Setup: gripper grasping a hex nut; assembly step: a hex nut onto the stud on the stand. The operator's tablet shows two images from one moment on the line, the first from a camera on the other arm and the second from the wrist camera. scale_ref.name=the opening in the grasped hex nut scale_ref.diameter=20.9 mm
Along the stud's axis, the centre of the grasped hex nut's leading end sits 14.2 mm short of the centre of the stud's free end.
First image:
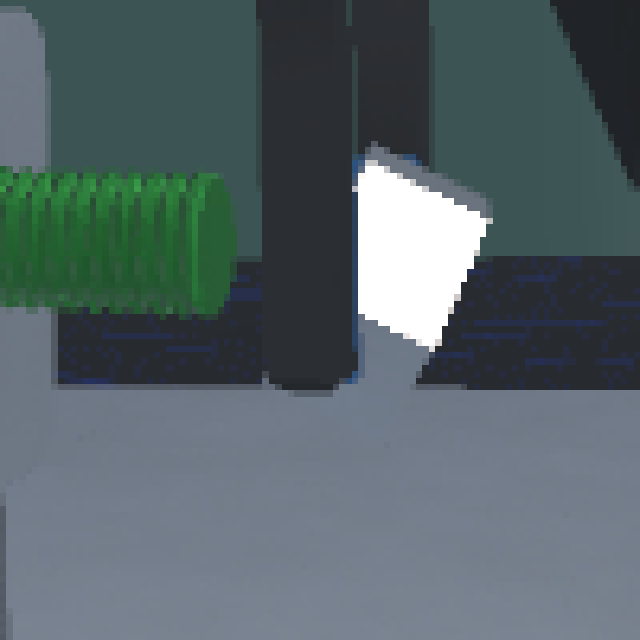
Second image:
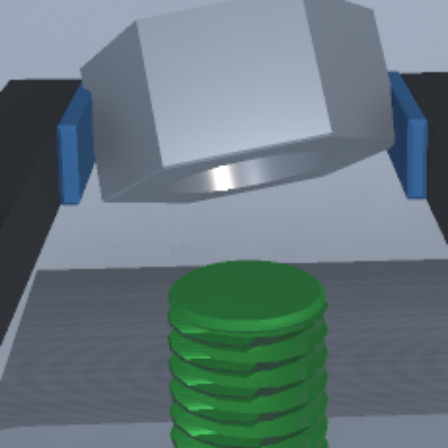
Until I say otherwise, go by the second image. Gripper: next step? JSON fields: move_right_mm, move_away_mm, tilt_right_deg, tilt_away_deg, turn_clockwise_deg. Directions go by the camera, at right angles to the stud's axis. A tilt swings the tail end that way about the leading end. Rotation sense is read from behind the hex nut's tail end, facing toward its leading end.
{"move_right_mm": -1.0, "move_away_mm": -1.5, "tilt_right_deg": 10, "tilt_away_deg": -27, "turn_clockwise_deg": 0}
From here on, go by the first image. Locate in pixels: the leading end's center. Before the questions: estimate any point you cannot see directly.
(317,260)
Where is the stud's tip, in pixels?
(216,244)
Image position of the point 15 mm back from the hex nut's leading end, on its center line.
(421,311)
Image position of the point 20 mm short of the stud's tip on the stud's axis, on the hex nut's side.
(362,249)
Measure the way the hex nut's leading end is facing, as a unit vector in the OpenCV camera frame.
[-0.89, -0.42, 0.17]
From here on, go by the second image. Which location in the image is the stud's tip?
(246,288)
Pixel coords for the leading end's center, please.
(253,173)
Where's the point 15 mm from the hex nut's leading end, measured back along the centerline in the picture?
(229,54)
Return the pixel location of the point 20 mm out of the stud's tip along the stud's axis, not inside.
(243,130)
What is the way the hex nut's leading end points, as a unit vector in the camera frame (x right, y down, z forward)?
[0.19, 0.95, -0.24]
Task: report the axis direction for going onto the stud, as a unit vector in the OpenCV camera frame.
[0.02, 0.98, 0.22]
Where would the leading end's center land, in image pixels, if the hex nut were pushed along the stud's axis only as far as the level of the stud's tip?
(254,283)
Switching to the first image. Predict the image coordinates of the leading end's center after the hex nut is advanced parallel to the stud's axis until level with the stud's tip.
(214,256)
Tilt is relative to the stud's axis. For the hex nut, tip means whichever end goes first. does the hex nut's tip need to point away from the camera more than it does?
yes
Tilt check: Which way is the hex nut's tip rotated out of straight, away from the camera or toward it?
The tip is rotated 15° toward the camera.
